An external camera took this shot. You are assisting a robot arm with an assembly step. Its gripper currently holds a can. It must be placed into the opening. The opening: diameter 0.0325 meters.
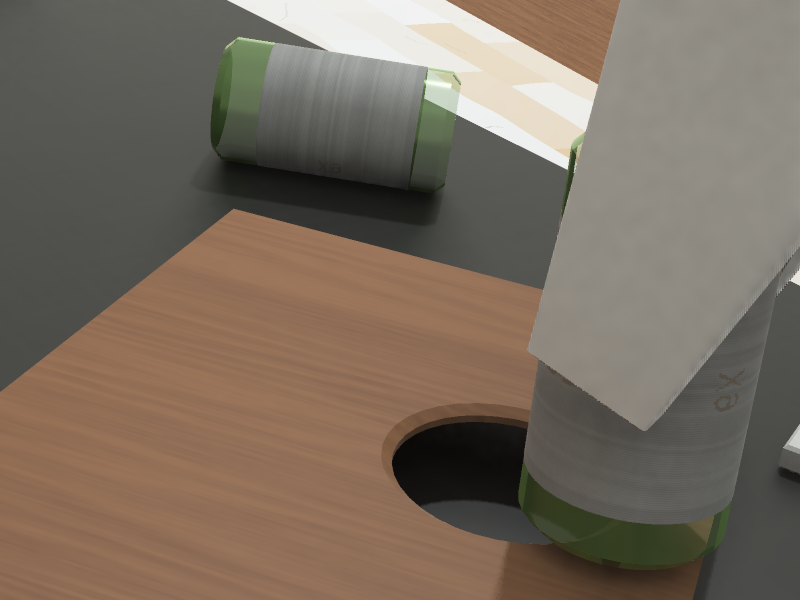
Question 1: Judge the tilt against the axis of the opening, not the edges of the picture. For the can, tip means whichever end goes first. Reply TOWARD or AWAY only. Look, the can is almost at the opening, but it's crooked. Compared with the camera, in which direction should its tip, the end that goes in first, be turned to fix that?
AWAY

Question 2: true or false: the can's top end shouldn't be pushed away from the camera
true

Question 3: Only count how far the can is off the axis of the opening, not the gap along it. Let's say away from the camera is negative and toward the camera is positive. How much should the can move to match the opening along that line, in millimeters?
-11.2 mm

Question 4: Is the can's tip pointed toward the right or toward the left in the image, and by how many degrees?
Toward the right, 3°

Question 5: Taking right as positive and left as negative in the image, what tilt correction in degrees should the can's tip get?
-3°

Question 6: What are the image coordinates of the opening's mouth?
(508, 468)

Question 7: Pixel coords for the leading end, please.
(618, 522)

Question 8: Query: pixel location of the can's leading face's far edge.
(624, 482)

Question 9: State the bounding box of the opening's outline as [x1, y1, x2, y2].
[393, 409, 622, 536]

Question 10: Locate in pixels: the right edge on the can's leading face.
(706, 539)

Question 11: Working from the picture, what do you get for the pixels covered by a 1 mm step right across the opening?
7.2

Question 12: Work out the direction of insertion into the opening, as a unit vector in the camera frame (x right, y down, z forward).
[-0.14, 0.89, 0.43]

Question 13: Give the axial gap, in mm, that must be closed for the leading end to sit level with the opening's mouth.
2.5 mm

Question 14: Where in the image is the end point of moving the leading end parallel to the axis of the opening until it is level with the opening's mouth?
(614, 538)
